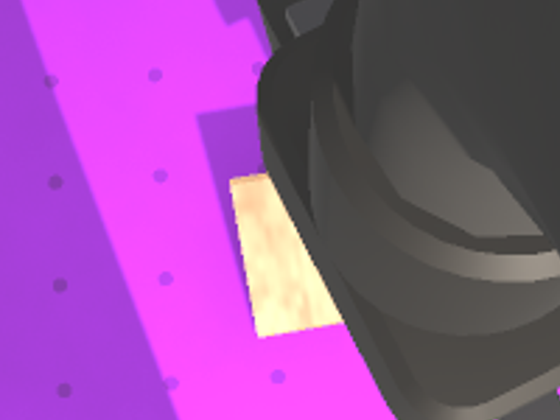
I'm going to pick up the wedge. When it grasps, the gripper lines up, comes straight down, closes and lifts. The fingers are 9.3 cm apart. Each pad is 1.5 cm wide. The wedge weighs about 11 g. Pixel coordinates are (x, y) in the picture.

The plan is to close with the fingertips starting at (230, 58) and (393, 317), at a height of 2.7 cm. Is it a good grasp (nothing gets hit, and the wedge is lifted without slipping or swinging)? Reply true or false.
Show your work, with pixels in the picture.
Way in: clear.
Between the pads: nothing. They close 0.3 cm short of it.
Answer: false
